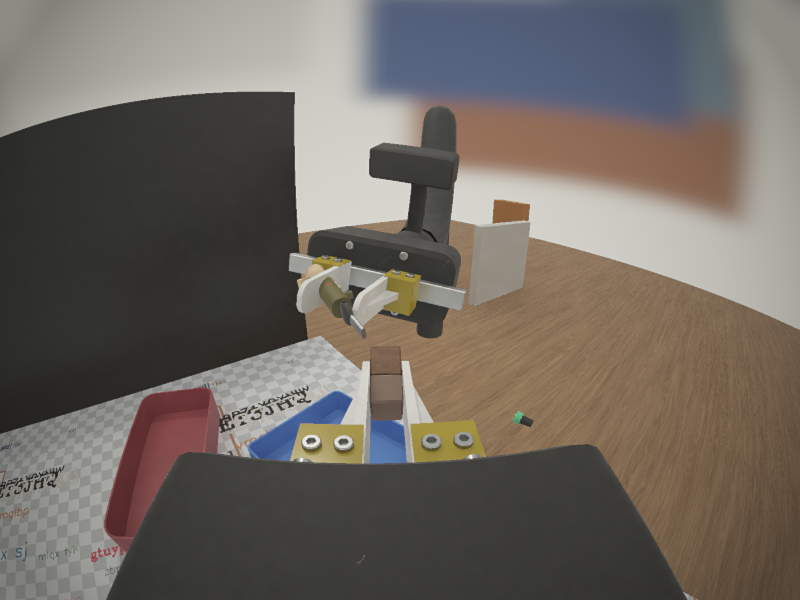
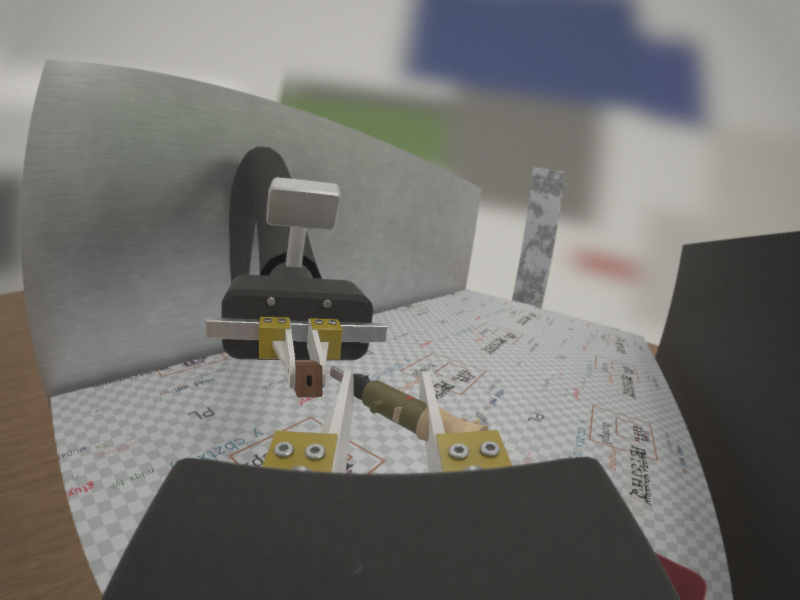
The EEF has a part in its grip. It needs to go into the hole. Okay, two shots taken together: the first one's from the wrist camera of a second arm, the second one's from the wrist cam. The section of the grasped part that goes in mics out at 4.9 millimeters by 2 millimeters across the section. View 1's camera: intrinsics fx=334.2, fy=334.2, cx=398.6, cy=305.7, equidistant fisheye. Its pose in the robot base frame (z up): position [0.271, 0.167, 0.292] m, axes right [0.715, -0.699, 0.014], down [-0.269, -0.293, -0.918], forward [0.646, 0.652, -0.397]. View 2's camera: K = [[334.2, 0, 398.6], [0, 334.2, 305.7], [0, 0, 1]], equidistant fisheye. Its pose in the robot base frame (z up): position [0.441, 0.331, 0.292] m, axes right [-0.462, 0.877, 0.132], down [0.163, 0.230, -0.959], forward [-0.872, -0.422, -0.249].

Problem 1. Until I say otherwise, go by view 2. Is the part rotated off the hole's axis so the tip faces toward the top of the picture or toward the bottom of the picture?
up
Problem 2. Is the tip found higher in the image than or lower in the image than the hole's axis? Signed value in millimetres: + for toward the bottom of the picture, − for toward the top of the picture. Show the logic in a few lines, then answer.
Tip at (332, 370), hole at (309, 381)
Gap along the axis ≈ 7.8 mm
Pushed straight in, it lands at (328, 368)
Its miss has a component of 12.1 px toward the top of the picture
Scale that way ≈ 2.3 px/mm
Offset = 12.1 / 2.3 = 5.3 mm
Answer: -5.3
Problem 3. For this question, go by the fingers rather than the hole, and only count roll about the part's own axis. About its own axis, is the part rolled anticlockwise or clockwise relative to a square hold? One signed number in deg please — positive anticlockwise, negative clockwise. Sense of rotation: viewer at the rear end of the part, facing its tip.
-13
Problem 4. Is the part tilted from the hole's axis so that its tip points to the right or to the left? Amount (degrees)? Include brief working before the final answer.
Tip at (332, 370)
30 mm back along its center line: (383, 399)
If it were straight, that would be at (349, 382)
The difference has a component of 38.1 px to the right
At about 2.87 px/mm, that's 38.1 / 2.87 = 13.3 mm
Its rear end leans asin(13.3 / 30) = 26° that way, so its tip points to the left
Answer: left, 26°
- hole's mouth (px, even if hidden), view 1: (385, 357)
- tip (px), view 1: (363, 333)
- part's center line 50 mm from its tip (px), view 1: (324, 286)
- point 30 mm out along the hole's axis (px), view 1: (384, 304)
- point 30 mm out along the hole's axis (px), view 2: (319, 394)
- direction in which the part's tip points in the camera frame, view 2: [-0.73, -0.20, 0.65]
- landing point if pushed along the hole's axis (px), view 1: (363, 349)
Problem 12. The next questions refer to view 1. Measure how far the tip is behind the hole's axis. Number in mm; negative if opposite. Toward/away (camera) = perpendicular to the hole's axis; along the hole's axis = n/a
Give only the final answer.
-5.0
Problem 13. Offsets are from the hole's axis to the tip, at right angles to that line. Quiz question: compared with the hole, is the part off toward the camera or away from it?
Toward it
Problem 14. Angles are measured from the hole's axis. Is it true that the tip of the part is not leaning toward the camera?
No
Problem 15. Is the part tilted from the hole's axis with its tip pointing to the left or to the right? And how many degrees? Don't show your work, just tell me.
right, 26°
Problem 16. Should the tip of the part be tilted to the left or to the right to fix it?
The tip should be tilted to the left.
